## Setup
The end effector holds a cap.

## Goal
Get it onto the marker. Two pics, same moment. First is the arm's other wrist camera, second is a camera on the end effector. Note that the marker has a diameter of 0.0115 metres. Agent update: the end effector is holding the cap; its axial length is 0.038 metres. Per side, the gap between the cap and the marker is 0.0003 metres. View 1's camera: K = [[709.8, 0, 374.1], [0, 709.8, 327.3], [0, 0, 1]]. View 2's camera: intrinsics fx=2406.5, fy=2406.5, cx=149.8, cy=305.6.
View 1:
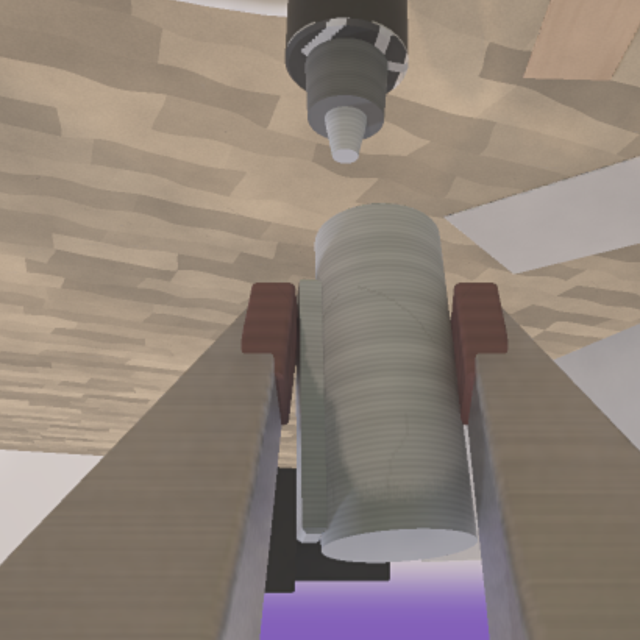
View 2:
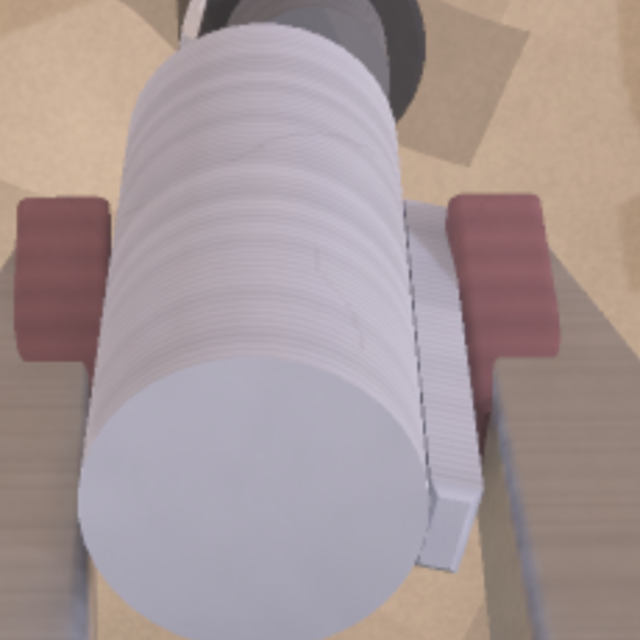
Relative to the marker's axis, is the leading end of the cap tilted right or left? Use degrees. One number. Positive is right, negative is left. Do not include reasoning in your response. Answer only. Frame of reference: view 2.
5

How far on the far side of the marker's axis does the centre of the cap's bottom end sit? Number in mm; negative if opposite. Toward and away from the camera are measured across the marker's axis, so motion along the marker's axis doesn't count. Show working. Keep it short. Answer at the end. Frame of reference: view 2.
View 2: leading end at (261, 146), marker at (318, 106)
View 1: leading end at (377, 240), marker at (345, 156)
Let g be the gap along the axis, d the offset away from view 2's camera, and s the offset to the right in view 2
s ≈ -3.9 mm
In view 2 it looks 1.4 mm out along the axis: 0.27 g + 0.96 d + 0.04 s = 1.4
In view 1 it looks 10.4 mm out along the axis: 0.84 g - 0.52 d + 0.15 s = 10.4
Solving: g = 12.0 mm, d = -1.8 mm
Answer: -1.8

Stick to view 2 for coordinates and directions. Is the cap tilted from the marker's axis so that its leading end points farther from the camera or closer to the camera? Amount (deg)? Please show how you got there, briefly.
If it were straight, the cap would be seen about 17° from end-on
It's seen about 25° from end-on
Its tail end leans 25 - 17 = 8° farther from the camera, so its leading end points closer to the camera
Answer: closer, 8 degrees
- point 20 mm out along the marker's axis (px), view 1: (343, 296)
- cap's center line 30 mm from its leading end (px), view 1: (393, 469)
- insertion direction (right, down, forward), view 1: [0.00, -0.94, 0.33]
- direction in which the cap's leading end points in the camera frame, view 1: [-0.06, -0.88, 0.48]
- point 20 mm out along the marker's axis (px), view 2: (343, 201)
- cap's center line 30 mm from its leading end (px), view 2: (255, 414)
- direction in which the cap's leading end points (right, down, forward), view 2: [0.05, -0.49, 0.87]
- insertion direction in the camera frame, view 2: [-0.01, -0.34, 0.94]
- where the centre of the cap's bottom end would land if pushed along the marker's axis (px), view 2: (252, 94)
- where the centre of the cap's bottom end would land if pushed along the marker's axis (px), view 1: (377, 159)
